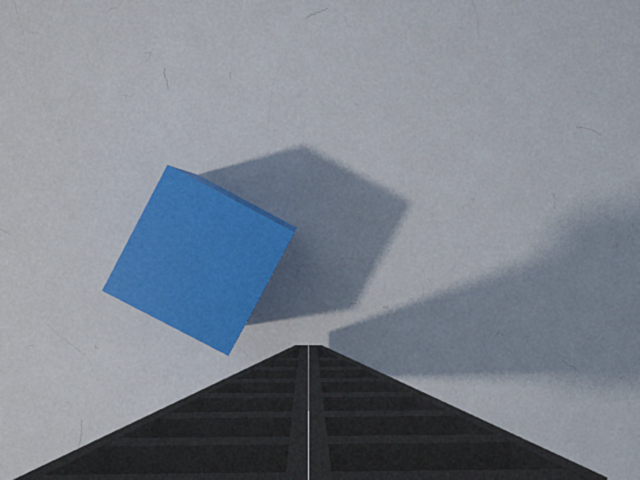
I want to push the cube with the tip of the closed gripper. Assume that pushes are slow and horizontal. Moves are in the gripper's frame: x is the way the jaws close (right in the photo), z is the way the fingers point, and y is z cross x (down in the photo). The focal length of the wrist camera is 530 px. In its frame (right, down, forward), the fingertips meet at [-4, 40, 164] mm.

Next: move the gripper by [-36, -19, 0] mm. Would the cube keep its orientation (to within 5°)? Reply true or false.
false
